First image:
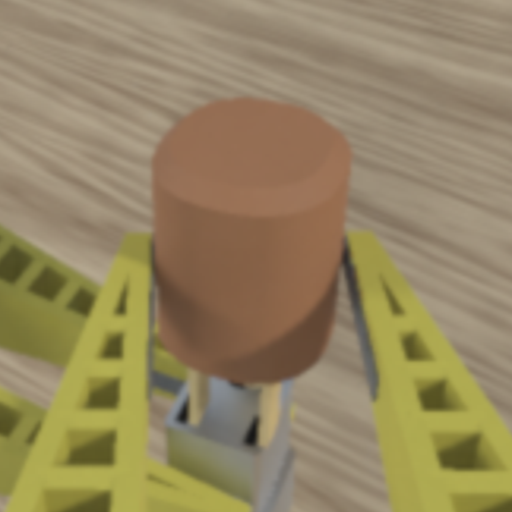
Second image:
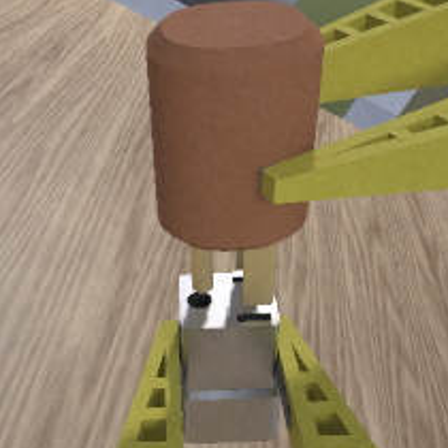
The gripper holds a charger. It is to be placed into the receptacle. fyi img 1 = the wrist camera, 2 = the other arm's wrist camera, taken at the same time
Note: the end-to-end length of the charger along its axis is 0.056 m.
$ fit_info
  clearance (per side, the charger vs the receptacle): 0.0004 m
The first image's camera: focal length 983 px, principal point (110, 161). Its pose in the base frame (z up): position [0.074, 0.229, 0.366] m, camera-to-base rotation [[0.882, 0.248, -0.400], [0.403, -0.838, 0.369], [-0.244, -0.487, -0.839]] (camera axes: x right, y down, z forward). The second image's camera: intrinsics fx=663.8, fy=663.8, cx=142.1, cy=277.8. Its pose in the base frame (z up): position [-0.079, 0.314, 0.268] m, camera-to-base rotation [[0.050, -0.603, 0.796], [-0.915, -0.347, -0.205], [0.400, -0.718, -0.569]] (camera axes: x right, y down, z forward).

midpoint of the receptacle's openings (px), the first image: (230, 399)
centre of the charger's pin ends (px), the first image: (243, 403)
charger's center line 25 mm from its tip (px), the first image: (246, 299)
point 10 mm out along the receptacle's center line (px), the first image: (231, 360)
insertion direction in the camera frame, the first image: [0.05, 0.83, 0.56]
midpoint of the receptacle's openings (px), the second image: (226, 298)
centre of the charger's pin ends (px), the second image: (229, 286)
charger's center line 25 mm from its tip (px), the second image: (231, 187)
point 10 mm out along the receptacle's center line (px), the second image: (227, 261)
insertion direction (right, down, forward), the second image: [0.07, 0.78, 0.62]
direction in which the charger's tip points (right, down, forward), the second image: [0.07, 0.78, 0.62]
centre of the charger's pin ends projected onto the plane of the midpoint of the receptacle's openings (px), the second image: (229, 290)
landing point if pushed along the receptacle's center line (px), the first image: (243, 407)
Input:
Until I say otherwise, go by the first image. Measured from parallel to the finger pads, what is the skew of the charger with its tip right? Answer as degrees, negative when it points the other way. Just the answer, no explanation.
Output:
0
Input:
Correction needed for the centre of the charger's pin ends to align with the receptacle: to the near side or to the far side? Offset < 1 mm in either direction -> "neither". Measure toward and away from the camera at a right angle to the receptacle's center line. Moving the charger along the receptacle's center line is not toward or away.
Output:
far side
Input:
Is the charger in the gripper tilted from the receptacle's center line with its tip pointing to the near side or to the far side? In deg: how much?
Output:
0 deg
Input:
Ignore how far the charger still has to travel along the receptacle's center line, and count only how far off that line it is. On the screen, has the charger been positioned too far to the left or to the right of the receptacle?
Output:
It has been positioned too far to the right.
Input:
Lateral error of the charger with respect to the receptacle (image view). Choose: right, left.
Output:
Right
